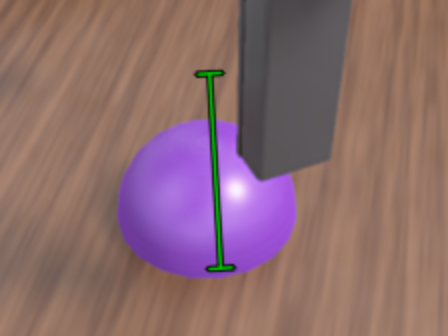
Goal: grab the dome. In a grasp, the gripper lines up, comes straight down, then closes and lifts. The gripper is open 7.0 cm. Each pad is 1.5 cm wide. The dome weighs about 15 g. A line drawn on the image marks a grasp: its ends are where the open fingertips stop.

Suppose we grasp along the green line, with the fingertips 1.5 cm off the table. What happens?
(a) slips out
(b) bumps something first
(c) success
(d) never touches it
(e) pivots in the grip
a
